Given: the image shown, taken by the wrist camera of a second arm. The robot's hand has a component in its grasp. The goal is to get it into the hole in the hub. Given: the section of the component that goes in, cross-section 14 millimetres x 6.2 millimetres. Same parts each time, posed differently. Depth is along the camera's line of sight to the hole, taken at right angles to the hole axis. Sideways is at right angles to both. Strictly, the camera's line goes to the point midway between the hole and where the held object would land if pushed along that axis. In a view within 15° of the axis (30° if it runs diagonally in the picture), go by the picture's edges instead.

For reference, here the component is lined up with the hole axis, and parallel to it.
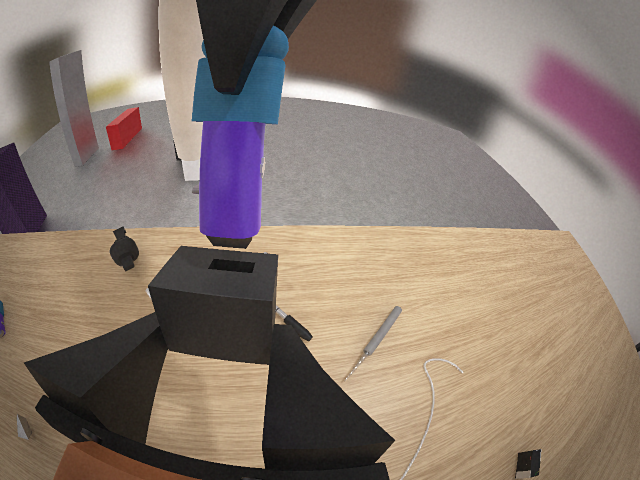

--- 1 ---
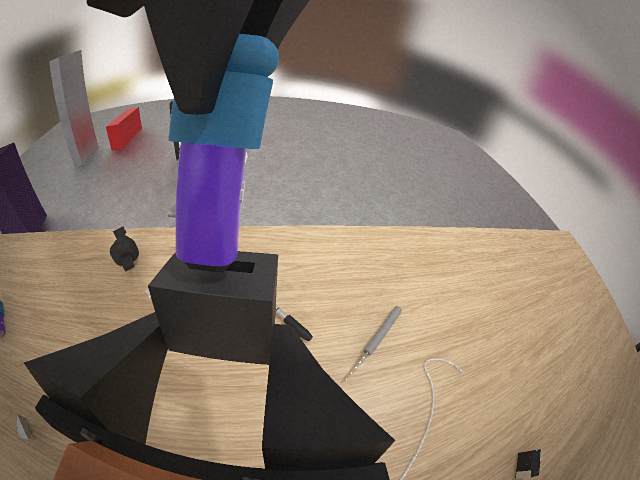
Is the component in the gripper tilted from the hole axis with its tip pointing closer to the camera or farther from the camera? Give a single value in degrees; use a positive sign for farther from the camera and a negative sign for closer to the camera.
3
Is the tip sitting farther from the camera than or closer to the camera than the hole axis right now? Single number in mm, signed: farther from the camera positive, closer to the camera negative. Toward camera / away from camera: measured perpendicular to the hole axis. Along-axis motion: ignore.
-3.8
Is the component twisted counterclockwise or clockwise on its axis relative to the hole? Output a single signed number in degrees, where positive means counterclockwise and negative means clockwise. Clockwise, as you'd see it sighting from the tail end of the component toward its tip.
6
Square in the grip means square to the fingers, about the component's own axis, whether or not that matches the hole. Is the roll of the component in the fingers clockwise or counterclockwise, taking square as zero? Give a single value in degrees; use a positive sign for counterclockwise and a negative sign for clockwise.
15
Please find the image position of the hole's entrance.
(231, 265)
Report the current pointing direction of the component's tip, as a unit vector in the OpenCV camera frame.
[-0.22, 0.89, 0.41]

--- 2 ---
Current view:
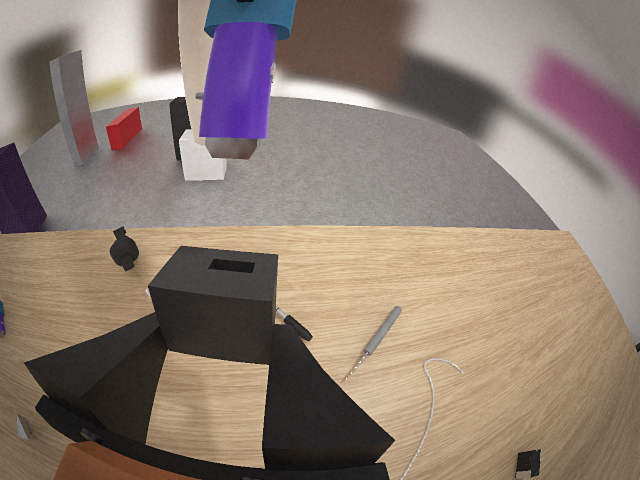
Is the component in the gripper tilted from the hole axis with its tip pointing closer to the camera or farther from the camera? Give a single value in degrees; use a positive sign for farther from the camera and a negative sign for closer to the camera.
0
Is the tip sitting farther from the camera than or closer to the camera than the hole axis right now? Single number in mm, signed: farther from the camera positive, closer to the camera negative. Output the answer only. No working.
0.0
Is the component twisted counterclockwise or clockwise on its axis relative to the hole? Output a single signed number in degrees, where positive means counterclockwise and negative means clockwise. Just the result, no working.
0
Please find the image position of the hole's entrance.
(231, 265)
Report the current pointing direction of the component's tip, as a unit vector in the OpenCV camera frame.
[-0.13, 0.91, 0.41]

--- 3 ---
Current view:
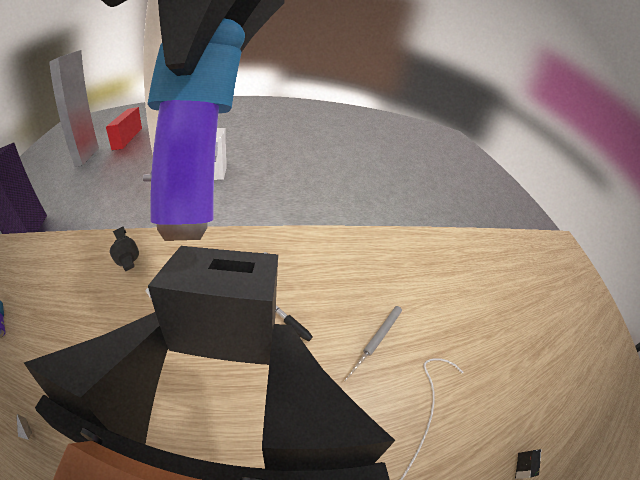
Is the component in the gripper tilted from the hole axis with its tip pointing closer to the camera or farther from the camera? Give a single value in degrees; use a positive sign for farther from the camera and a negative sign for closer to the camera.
-8
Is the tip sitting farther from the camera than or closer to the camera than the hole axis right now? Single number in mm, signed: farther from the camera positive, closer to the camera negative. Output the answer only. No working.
-3.0
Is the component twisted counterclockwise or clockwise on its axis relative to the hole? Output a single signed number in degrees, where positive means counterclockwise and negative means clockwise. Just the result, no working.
23
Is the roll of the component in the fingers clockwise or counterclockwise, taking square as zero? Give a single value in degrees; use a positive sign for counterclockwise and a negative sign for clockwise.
21
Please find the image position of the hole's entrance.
(231, 265)
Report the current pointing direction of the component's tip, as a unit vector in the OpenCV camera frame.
[-0.11, 0.96, 0.26]

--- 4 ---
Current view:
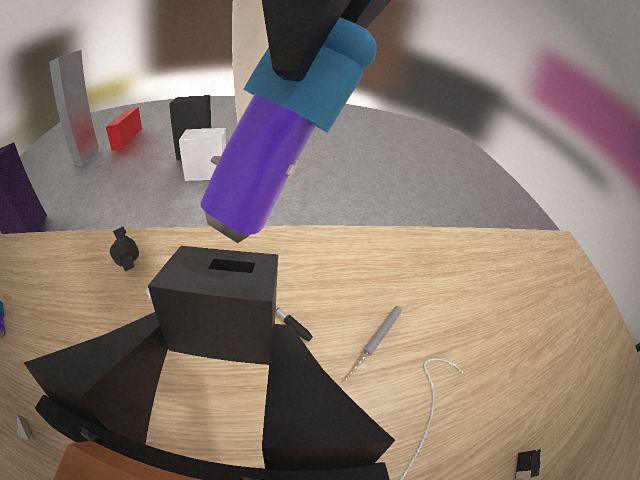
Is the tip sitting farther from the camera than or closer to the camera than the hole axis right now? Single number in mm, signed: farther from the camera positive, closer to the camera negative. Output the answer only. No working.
-4.7
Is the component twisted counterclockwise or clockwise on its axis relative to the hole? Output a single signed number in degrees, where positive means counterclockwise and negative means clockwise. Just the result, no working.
-13
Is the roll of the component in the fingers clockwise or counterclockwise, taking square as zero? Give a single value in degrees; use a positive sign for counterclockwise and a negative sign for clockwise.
1
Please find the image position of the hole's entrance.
(231, 265)
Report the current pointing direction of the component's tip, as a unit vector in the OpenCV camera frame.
[-0.50, 0.80, 0.33]

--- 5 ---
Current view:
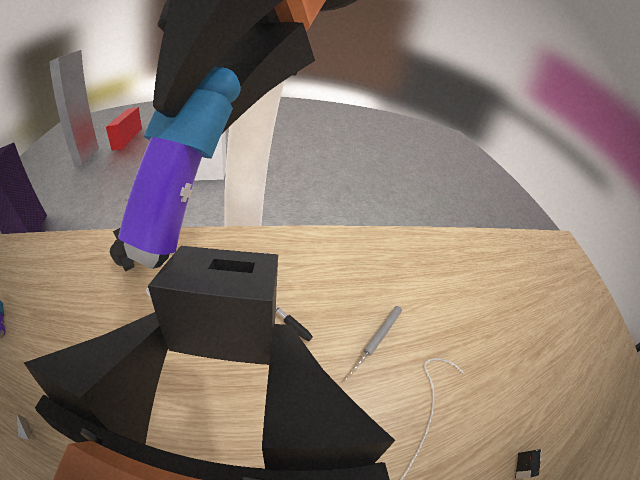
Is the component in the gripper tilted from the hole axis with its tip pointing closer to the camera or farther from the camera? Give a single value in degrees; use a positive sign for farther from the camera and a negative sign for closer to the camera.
-14
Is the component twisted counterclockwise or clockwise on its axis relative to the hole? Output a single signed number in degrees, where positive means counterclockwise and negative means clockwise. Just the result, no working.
-6
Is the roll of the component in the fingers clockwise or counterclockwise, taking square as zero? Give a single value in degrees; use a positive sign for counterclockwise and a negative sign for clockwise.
15
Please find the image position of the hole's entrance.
(231, 265)
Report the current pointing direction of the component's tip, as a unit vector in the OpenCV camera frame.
[-0.31, 0.95, 0.02]

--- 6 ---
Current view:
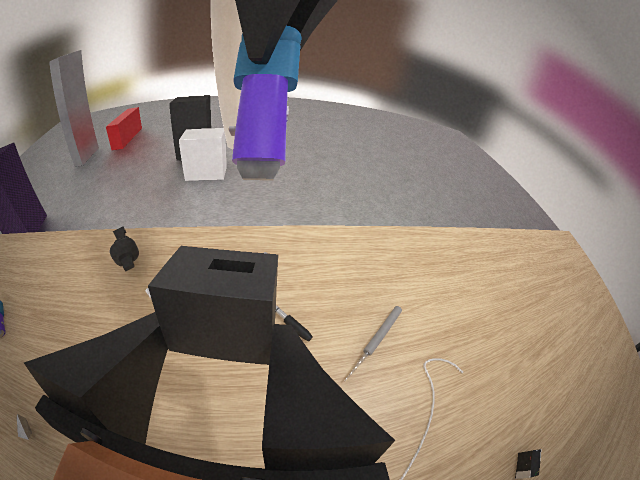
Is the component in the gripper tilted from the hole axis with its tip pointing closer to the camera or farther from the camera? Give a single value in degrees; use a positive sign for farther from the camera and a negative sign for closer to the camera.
-18
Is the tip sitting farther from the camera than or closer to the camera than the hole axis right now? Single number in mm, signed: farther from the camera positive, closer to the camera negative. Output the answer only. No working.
13.3
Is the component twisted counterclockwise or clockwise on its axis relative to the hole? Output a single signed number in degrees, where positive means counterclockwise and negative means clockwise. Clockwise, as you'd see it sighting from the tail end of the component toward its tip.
5
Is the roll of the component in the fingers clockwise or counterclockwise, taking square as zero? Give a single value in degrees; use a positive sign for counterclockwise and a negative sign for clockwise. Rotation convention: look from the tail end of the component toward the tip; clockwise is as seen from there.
18
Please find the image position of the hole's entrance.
(231, 265)
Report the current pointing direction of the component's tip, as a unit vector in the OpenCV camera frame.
[-0.03, 0.99, 0.12]

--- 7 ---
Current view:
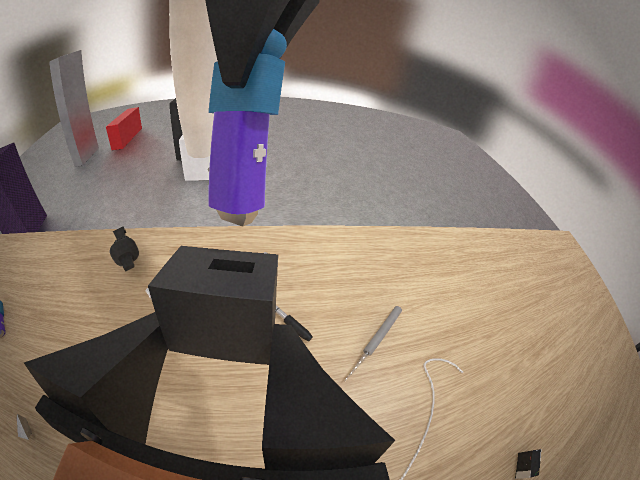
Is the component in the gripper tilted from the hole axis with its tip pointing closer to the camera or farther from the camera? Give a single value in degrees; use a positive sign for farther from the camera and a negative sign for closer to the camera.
0
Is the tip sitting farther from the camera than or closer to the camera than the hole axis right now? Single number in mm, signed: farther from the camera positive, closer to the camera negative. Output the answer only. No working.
11.2
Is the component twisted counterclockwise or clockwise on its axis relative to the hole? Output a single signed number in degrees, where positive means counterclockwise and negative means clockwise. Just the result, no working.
-30
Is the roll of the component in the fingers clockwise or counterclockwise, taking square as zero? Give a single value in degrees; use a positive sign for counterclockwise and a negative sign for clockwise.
-28
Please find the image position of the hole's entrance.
(231, 265)
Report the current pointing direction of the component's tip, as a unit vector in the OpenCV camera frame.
[-0.13, 0.90, 0.41]
